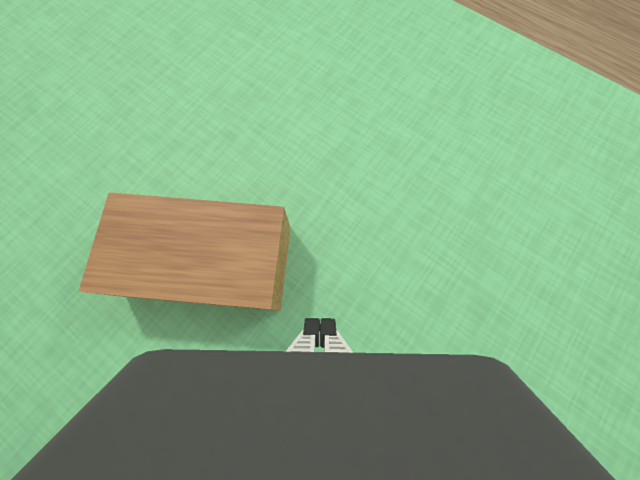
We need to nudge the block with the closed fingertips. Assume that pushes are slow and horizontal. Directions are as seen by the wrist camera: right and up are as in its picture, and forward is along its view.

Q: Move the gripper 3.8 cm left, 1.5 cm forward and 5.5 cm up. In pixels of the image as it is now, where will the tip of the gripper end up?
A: (255, 224)

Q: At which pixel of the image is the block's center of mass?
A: (199, 255)

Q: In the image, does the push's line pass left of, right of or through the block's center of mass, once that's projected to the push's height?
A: Right of it

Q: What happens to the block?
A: It slides, and turns counterclockwise by about 20° (seen from above).
